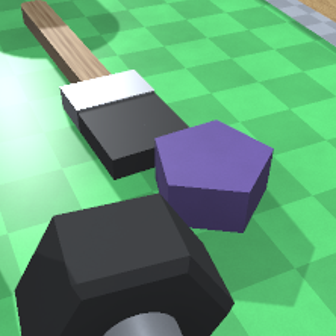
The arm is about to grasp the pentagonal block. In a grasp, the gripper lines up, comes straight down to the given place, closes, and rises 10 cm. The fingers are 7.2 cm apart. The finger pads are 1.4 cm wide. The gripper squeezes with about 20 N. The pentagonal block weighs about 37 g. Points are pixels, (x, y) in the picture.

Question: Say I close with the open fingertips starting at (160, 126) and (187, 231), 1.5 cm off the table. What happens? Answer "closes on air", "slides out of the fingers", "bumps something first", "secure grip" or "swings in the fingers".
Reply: secure grip
